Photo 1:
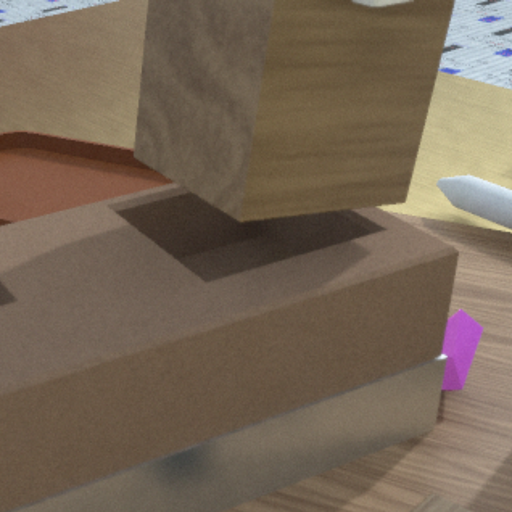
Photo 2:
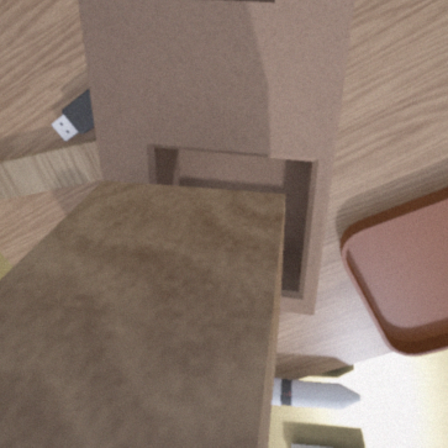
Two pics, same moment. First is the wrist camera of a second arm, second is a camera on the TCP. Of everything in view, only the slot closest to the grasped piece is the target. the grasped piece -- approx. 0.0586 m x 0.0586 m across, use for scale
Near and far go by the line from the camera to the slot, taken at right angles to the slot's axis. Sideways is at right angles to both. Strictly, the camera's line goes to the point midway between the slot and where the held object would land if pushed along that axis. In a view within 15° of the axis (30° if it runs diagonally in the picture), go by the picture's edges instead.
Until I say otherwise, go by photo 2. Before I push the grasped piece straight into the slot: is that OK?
Not yet. Swing the grasped piece's tail end 4° left and 8° toward the camera, pivoting on its leading end. Shift the grasped piece 6 mm right and 6 mm toward the camera. Then guide it straight in.
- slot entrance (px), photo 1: [240, 216]
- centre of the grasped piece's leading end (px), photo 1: [264, 180]
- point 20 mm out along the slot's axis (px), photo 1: [242, 155]
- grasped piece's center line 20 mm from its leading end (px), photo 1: [276, 113]
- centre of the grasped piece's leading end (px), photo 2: [200, 254]
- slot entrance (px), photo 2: [229, 226]
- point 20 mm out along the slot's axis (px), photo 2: [216, 259]
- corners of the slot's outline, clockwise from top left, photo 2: [151, 149], [312, 163], [298, 295], [161, 278]
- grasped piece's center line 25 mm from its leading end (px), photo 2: [174, 319]
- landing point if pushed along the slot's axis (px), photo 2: [211, 232]
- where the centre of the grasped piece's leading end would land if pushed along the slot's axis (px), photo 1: [263, 222]
